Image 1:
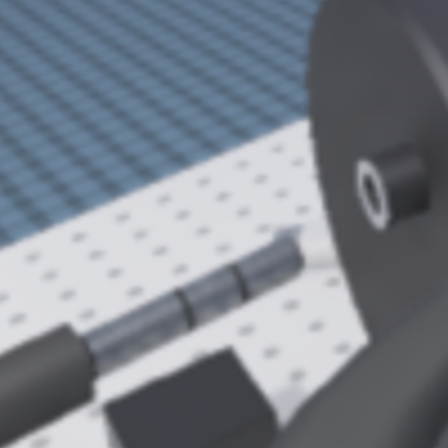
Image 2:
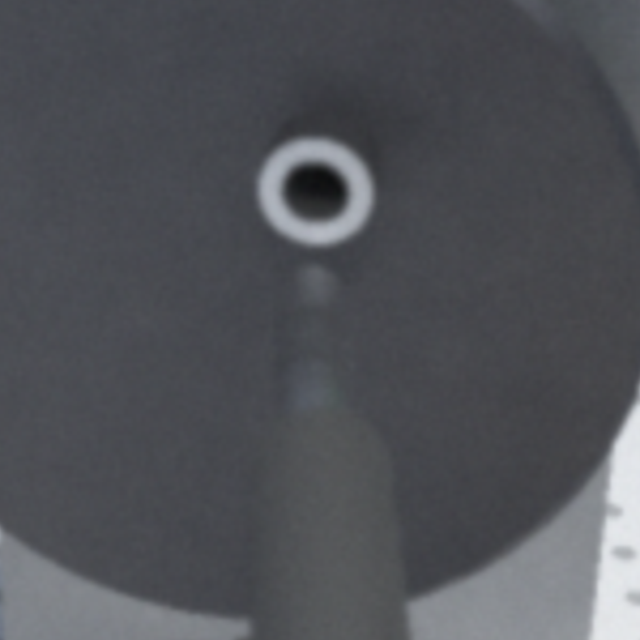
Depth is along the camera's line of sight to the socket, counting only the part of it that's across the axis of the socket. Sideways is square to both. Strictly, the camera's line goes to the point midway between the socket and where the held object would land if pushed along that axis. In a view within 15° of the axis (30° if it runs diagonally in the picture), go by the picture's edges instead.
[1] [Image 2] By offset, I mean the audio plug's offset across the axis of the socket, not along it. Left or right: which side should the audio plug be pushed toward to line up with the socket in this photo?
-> left

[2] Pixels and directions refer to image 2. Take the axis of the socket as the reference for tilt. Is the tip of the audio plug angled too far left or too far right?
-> Too far left

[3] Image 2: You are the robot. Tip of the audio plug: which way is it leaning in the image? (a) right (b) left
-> b

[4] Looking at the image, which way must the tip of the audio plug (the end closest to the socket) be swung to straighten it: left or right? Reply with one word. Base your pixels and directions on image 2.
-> right

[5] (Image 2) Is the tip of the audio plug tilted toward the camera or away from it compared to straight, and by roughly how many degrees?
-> Away from the camera, 3°

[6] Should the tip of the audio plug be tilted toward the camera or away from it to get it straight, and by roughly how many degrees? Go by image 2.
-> Toward the camera, 3°

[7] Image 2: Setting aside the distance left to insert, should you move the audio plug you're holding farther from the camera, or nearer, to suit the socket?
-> Nearer

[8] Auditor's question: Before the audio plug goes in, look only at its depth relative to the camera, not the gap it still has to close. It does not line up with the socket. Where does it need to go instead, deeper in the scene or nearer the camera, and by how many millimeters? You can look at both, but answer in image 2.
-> Nearer the camera, 4 mm
